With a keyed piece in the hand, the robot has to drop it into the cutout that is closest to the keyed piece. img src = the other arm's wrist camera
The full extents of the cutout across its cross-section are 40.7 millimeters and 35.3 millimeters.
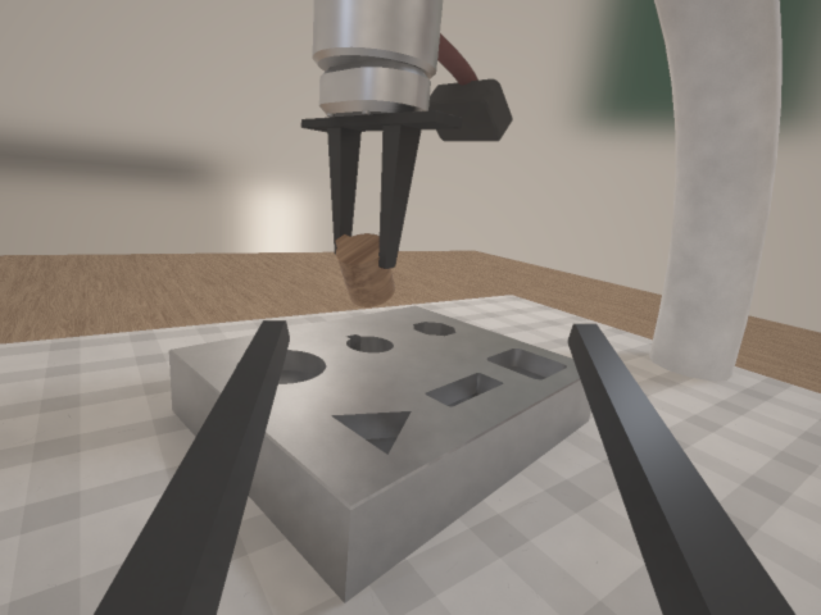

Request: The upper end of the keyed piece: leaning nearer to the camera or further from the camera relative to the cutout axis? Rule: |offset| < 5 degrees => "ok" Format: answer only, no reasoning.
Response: nearer
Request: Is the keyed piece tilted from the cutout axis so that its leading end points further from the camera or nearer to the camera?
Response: further
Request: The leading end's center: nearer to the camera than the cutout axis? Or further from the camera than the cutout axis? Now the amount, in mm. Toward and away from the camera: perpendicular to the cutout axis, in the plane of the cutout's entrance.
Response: Can't tell exactly from this view: somewhere between 8.0 mm nearer and 3.0 mm further. A closer look or another angle would help.
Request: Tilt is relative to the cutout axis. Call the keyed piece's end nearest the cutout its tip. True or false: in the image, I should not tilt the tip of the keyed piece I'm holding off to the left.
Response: False
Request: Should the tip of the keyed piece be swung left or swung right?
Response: It should be swung left.
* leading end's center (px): [372, 290]
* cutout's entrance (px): [370, 344]
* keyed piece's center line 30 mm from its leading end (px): [363, 257]
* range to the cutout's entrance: 33.0 cm
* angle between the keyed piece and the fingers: 31 degrees
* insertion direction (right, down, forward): [-0.09, 0.96, 0.26]
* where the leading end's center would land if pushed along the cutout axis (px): [368, 344]
